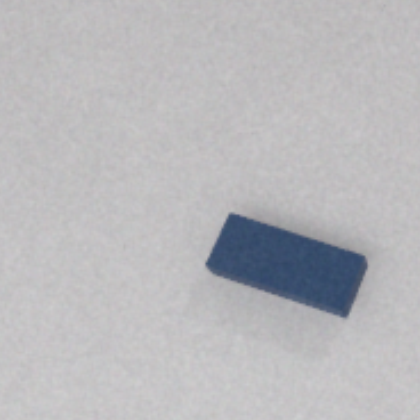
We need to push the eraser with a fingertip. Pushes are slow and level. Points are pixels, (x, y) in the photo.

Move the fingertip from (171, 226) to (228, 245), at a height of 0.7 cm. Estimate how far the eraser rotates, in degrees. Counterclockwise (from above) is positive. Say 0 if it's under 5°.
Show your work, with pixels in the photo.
In the photo, it goes mostly right.
The center of mass is at (288, 265).
The push's line passes through the center of mass.
Pushing right, through the center of mass, slides it with almost no turn.
Answer: 0
